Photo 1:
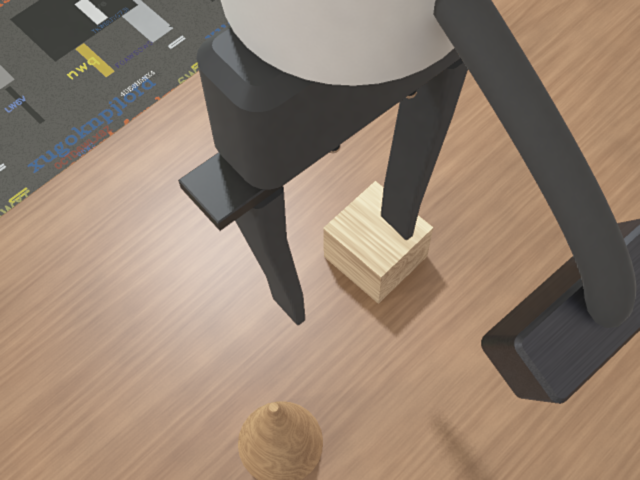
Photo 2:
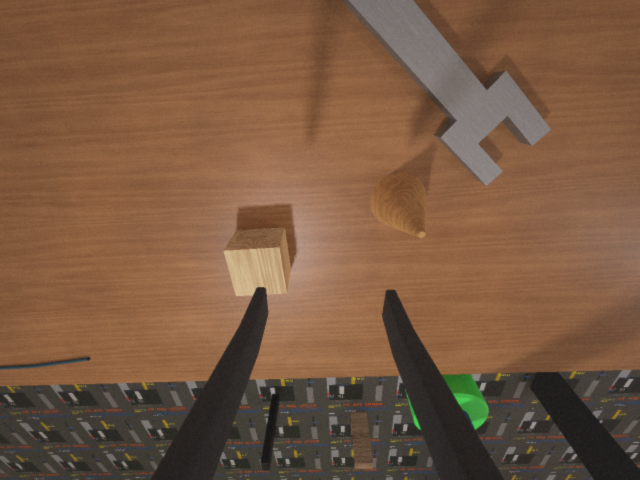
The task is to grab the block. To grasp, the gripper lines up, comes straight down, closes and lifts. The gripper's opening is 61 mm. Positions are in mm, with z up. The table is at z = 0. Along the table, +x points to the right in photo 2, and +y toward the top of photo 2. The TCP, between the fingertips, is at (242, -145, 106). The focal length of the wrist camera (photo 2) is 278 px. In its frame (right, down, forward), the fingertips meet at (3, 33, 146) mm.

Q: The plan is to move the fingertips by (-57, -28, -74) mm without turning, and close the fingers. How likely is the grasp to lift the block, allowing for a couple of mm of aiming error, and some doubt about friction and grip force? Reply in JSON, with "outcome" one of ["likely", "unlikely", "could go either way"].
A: {"outcome": "likely"}

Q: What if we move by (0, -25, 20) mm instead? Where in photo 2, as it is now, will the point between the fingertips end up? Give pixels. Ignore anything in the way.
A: (325, 368)

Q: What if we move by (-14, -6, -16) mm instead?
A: (300, 292)
